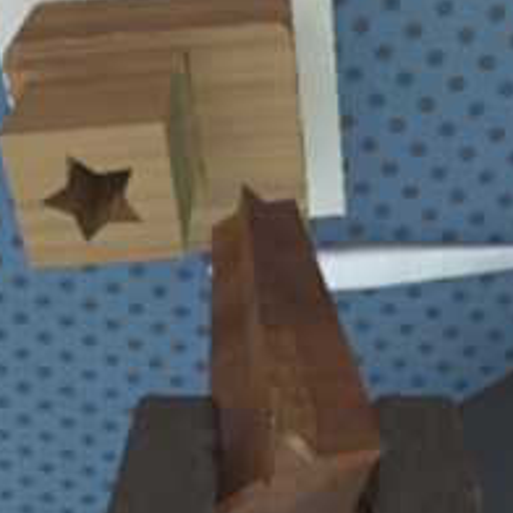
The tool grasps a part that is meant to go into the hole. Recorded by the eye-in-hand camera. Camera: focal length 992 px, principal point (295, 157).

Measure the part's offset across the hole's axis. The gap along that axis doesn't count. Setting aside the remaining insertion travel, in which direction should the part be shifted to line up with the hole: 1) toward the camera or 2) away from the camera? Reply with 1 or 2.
2
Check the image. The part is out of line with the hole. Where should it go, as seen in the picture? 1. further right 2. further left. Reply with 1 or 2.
2
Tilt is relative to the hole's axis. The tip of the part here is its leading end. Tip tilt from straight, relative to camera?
19° away from the camera.
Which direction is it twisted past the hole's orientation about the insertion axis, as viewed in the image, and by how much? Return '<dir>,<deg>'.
clockwise,5
